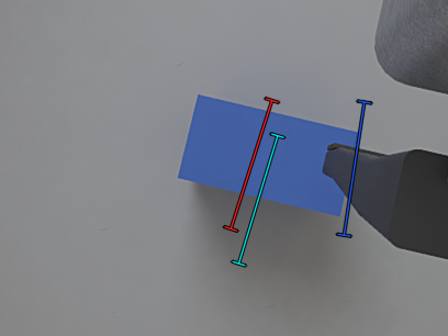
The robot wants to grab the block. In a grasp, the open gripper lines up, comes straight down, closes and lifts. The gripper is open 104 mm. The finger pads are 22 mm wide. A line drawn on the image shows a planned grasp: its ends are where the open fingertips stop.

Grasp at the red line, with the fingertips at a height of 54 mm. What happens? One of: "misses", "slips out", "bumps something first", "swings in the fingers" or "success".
success
